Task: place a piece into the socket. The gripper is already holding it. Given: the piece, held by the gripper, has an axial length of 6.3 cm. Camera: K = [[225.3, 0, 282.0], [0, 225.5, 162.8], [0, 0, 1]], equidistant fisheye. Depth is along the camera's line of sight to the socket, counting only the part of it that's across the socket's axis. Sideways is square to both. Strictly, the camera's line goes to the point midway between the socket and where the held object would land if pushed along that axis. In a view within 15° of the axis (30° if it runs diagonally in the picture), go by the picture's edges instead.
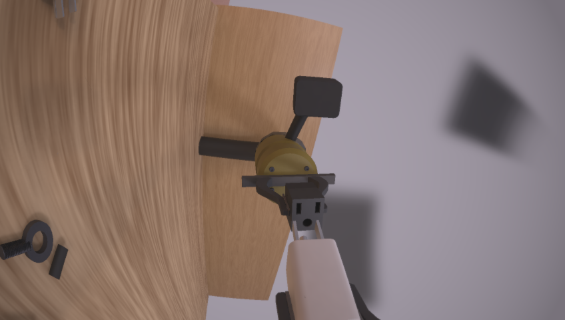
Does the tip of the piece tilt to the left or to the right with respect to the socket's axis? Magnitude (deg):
8° right
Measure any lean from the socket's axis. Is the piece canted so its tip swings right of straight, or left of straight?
Right
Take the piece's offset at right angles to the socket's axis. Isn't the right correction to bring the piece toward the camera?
No
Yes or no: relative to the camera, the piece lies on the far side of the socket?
No
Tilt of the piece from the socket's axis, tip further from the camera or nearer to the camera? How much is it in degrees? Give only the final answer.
10° nearer
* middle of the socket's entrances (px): (307, 215)
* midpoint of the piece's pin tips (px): (304, 230)
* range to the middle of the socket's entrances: 15.0 cm
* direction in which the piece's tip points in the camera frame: [-0.07, -0.46, 0.88]
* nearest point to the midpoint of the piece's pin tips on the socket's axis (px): (316, 232)
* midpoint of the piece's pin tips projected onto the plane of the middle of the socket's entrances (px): (297, 213)
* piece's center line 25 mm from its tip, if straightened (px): (315, 257)
